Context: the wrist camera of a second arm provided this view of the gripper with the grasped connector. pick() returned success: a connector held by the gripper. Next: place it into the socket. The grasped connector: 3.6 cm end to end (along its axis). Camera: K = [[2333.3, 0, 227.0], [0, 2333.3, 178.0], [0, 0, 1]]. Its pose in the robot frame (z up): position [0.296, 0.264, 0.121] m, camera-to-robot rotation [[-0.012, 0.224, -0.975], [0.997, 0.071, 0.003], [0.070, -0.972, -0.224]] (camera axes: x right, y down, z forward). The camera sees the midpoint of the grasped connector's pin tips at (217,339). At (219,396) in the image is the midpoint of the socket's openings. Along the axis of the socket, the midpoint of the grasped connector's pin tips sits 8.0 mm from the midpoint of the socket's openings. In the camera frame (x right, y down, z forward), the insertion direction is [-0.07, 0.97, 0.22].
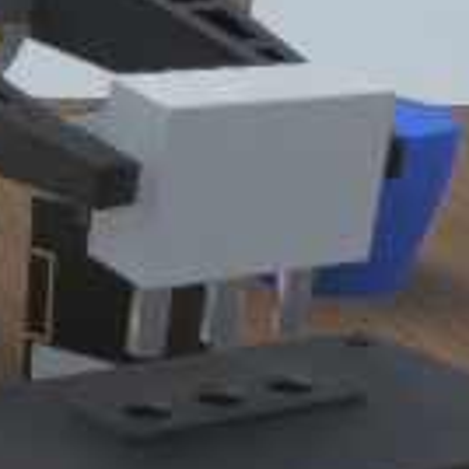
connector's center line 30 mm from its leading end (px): (250,125)
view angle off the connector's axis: 68°
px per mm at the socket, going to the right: 7.5
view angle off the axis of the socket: 72°
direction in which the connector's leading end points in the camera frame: [-0.14, 0.94, 0.31]
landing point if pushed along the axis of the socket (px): (213,396)
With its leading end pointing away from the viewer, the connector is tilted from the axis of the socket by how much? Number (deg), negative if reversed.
+5
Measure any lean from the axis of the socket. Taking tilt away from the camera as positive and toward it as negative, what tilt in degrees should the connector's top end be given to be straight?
+5°
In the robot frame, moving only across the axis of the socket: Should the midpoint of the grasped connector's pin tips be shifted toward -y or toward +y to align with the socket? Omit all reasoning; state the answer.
+y
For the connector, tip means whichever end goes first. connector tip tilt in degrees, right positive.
-4
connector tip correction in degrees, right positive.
4
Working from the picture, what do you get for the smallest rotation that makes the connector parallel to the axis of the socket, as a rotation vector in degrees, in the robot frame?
[4, -5, 0]
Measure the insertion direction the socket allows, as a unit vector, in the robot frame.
[0.00, 0.00, -1.00]
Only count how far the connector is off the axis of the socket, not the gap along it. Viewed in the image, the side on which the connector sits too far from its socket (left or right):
Left
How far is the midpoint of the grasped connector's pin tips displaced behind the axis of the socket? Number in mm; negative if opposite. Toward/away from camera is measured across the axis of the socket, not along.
-0.3
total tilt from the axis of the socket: 7°
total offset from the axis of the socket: 0.8 mm
